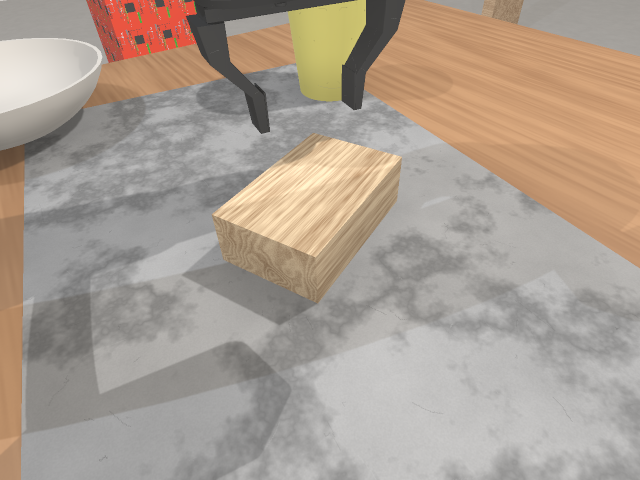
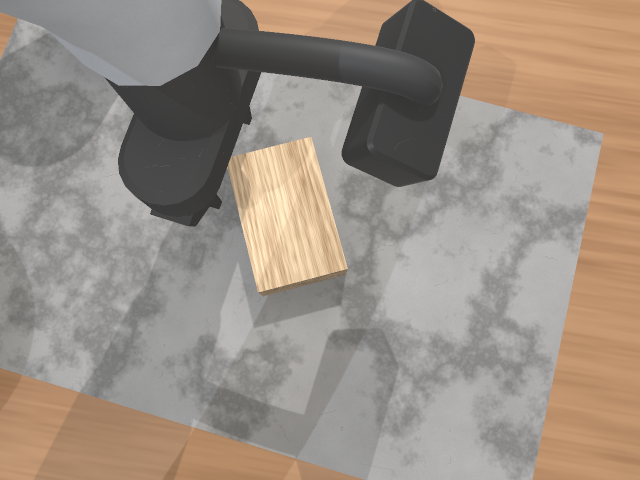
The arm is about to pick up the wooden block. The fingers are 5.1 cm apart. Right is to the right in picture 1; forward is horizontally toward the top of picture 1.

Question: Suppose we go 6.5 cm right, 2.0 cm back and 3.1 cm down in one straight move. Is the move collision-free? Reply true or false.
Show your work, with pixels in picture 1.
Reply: Path of the gripper's tip: (307, 115) to (422, 178)
Height above the table: 4.3 cm to 1.2 cm
After 3.3 cm, a finger hits the wooden block at (323, 161).
Answer: false
